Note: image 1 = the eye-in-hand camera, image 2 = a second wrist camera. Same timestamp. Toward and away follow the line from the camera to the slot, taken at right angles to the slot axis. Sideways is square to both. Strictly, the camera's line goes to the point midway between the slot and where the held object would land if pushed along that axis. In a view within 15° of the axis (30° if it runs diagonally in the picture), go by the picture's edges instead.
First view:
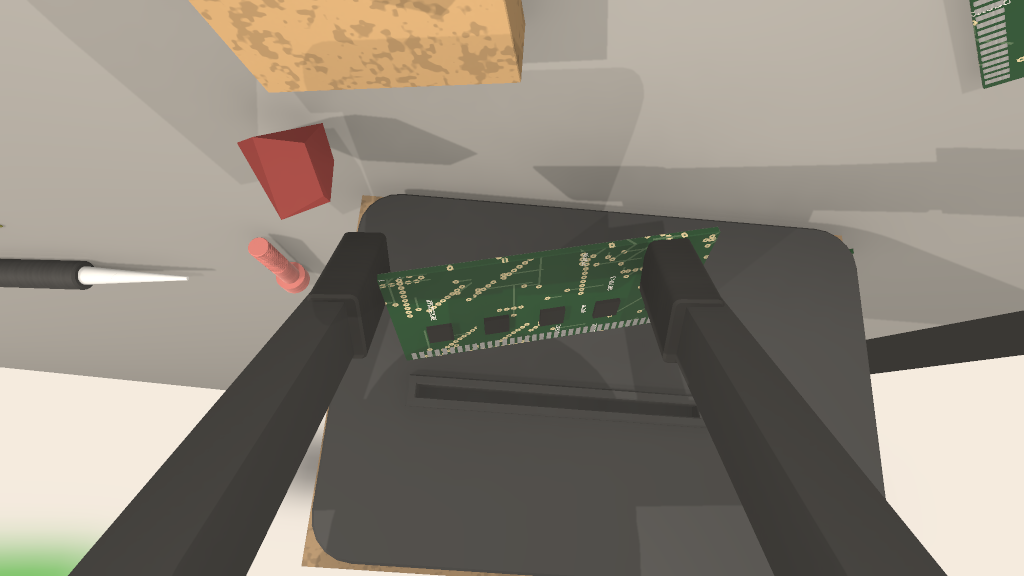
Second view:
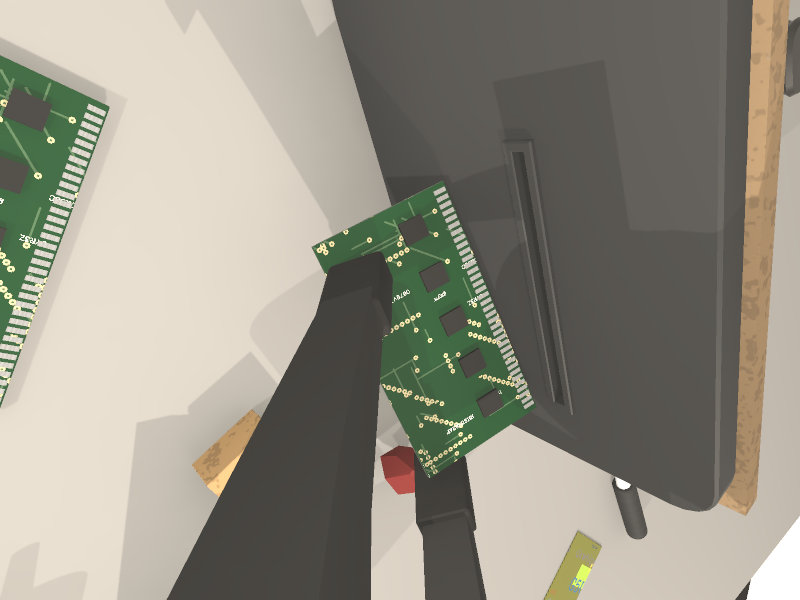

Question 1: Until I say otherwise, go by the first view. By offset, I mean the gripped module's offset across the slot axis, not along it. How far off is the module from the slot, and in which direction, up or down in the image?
17 mm up
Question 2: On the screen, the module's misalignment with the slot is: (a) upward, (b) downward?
(a) upward
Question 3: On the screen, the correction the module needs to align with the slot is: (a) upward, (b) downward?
(b) downward
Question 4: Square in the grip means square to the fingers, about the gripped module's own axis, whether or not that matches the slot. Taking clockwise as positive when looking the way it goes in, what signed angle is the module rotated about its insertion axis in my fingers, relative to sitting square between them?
-11°
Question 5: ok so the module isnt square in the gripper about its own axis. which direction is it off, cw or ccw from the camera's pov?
ccw
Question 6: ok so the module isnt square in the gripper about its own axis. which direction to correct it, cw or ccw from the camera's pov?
cw
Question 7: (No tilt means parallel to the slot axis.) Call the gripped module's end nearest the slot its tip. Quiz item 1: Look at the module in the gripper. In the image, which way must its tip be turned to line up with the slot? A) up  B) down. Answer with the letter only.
A
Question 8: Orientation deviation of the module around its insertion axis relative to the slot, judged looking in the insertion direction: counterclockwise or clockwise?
counterclockwise
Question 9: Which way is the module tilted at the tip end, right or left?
Right
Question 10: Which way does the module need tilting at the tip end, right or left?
Left
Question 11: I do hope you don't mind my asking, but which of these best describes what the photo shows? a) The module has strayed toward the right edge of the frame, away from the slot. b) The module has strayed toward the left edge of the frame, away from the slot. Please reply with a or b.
b
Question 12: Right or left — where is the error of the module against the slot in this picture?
Left
